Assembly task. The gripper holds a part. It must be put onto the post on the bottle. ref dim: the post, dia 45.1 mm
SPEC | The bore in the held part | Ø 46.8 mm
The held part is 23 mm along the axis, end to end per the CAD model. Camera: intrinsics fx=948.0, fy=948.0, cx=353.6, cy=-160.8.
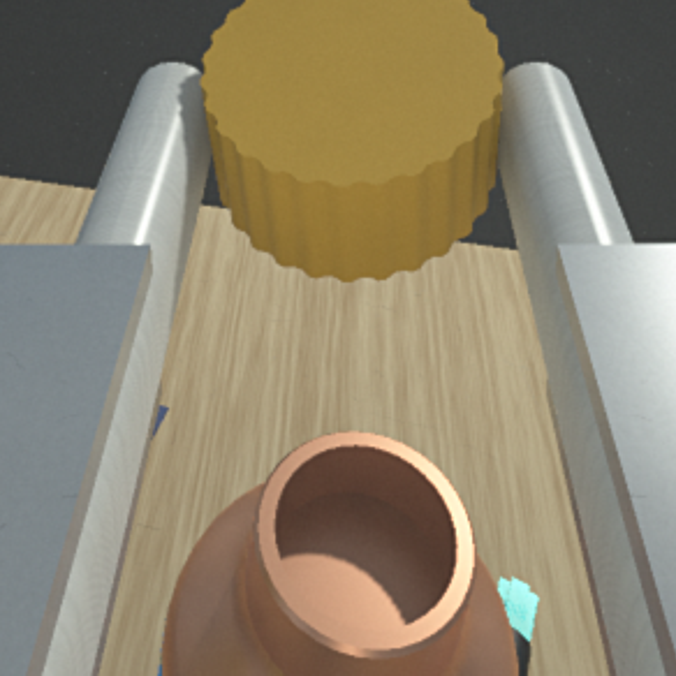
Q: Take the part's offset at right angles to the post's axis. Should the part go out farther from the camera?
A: No
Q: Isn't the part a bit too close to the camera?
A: No
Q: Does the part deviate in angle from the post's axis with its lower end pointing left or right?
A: right
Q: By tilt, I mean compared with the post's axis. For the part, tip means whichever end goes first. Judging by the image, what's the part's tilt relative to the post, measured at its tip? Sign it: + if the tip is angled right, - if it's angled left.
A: 8°
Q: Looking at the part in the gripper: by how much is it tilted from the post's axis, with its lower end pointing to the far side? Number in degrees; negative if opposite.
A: +17
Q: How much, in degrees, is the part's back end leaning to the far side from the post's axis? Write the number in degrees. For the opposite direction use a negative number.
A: -17
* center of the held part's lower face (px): [356, 153]
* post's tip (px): [366, 529]
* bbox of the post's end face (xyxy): [258, 432, 473, 649]
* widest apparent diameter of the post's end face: 229 px
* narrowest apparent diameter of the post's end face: 201 px
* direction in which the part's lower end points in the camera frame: [0.03, 0.85, 0.53]
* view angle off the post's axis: 38°
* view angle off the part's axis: 39°
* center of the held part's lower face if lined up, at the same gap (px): [439, 186]
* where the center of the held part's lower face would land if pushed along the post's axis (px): [295, 490]
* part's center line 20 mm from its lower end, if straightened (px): [373, 55]
